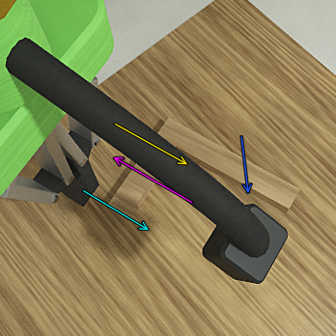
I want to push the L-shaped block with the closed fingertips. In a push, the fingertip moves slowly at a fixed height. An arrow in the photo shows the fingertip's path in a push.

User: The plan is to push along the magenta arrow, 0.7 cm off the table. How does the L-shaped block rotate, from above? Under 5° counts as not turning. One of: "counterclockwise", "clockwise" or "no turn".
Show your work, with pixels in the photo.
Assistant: The push goes from (192, 202) to (114, 157).
In the photo, it goes mostly left.
The center of mass is at (195, 169).
The push's line passes below the center of mass.
Pushing left, below the center of mass, turns it clockwise.
Answer: clockwise
